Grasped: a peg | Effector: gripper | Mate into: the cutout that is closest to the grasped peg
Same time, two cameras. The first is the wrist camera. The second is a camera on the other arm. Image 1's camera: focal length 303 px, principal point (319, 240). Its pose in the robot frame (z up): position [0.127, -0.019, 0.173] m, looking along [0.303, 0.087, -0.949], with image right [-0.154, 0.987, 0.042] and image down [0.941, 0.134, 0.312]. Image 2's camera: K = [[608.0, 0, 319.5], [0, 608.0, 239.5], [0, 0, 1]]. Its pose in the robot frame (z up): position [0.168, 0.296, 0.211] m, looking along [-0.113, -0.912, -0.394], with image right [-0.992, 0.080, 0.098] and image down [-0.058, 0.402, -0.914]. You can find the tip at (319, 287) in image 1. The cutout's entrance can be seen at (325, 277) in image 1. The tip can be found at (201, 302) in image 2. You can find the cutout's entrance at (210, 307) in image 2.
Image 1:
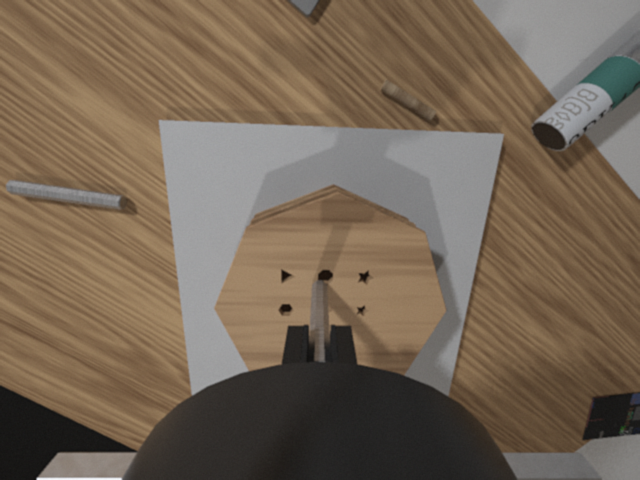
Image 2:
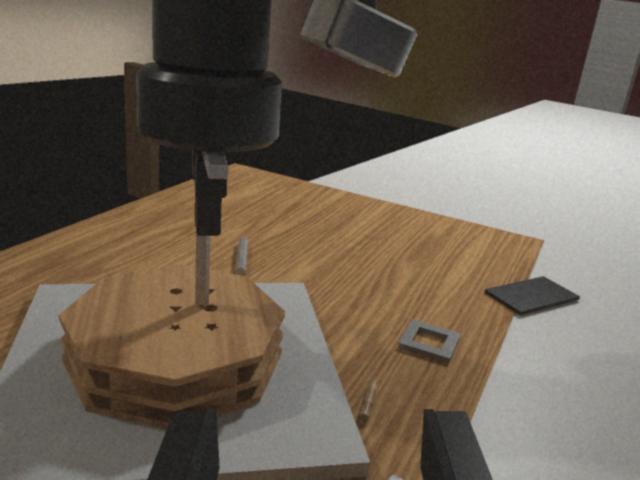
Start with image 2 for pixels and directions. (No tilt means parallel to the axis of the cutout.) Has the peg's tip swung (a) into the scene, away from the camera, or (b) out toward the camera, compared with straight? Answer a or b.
b
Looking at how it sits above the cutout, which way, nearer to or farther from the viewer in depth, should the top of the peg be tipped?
Toward the viewer
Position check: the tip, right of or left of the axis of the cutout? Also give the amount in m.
Left, 0.005 m
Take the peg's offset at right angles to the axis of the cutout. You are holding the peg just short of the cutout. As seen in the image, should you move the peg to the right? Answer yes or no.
Yes
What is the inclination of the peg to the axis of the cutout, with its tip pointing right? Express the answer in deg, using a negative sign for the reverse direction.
0
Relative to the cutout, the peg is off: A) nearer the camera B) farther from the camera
B
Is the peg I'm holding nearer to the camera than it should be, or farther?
It's farther than it should be.
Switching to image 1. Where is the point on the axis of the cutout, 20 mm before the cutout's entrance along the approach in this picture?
(328, 297)
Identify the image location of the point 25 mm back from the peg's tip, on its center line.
(319, 315)
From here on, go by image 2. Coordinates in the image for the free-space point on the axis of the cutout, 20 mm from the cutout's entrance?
(211, 275)
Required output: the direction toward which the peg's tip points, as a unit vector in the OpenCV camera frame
[-0.09, 0.93, 0.36]
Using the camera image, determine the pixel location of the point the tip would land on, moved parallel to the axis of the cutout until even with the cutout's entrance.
(201, 305)
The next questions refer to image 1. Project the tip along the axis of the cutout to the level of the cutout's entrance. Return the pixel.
(319, 285)
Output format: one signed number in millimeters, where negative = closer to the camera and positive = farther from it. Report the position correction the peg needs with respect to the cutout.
-4
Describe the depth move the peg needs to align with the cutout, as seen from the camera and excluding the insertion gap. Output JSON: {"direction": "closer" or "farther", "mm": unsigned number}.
{"direction": "closer", "mm": 4}
